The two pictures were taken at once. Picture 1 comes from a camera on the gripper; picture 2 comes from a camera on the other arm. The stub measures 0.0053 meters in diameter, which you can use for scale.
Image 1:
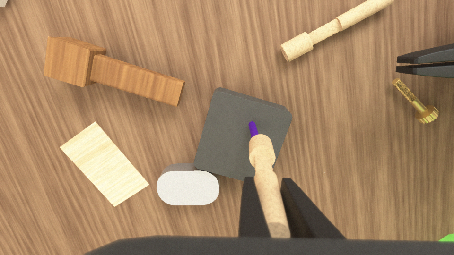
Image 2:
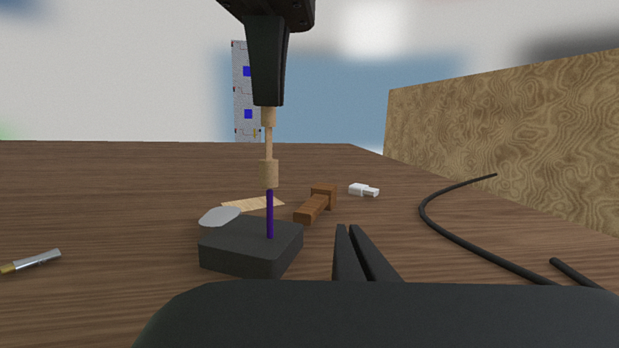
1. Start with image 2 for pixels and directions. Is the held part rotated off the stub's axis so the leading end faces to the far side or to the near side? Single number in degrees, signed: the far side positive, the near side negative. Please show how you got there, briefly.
If it were straight, the held part would be seen about 74° from end-on
It's seen about 77° from end-on
Its rear end leans 77 - 74 = 3° to the far side, so its leading end points to the near side
Answer: -3
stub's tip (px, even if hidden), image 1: (256, 142)
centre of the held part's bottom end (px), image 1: (260, 144)
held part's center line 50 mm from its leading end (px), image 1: (266, 187)
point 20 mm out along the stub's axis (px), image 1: (260, 155)
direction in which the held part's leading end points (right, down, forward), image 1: [0.06, -0.31, 0.95]
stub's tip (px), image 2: (269, 189)
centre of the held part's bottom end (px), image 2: (268, 186)
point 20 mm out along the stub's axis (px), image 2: (269, 163)
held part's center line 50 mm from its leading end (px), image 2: (268, 116)
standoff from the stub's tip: 2.9 mm
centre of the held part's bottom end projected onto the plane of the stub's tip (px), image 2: (268, 190)
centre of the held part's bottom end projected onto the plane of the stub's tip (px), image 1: (259, 143)
